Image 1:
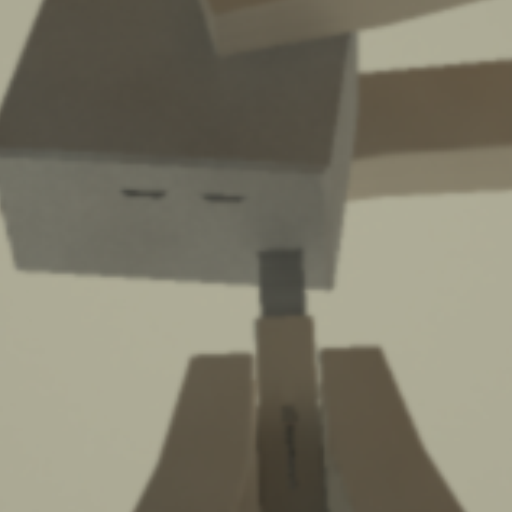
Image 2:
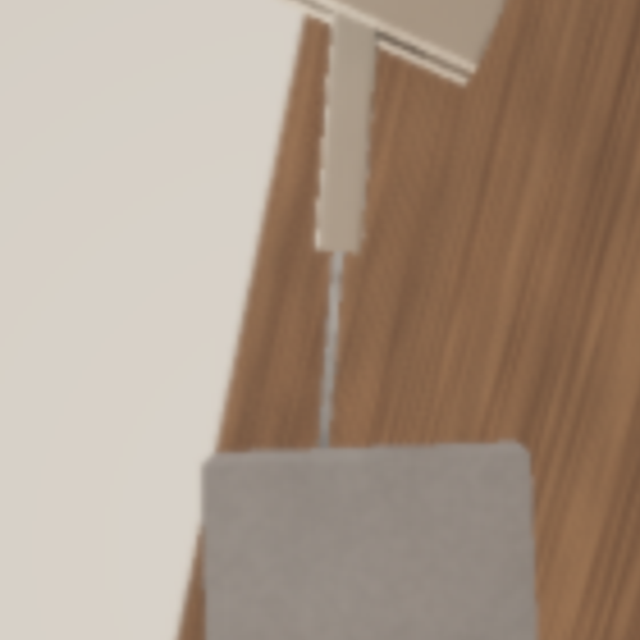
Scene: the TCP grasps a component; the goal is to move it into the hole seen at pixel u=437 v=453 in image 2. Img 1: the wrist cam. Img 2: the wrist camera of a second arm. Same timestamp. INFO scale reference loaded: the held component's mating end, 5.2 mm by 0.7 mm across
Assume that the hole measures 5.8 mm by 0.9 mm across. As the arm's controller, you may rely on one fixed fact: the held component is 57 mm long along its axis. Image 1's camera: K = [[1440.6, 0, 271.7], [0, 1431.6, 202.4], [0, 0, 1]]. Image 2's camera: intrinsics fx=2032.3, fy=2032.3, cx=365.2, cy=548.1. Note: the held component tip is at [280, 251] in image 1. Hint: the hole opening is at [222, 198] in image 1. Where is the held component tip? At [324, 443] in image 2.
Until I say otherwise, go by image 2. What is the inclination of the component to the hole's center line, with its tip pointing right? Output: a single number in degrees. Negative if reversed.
-6.7
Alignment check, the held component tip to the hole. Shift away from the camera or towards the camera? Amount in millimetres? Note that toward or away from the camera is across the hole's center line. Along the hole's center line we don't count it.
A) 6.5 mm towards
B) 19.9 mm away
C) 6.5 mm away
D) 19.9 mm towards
C
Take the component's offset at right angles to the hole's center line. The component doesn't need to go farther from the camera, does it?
Yes, it does.
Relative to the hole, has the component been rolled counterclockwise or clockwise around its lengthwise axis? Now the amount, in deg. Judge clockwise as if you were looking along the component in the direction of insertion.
0.0 degrees
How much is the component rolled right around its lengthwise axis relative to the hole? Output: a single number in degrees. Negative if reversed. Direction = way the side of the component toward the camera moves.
0.0
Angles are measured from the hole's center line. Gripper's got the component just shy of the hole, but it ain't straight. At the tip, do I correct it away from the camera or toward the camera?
Toward
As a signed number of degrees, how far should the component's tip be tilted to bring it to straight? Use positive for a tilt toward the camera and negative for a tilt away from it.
+9.5°
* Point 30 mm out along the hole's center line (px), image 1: [176, 406]
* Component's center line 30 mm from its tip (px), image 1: [290, 441]
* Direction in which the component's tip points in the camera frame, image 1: [-0.03, -0.62, 0.79]
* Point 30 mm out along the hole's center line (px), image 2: [422, 26]
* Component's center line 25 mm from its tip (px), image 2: [352, 62]
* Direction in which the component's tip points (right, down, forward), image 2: [-0.08, 0.98, 0.16]
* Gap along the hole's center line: 0.6 mm
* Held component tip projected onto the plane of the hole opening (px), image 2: [324, 452]
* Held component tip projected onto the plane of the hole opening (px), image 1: [280, 248]
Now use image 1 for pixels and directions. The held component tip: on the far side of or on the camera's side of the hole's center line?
Far side
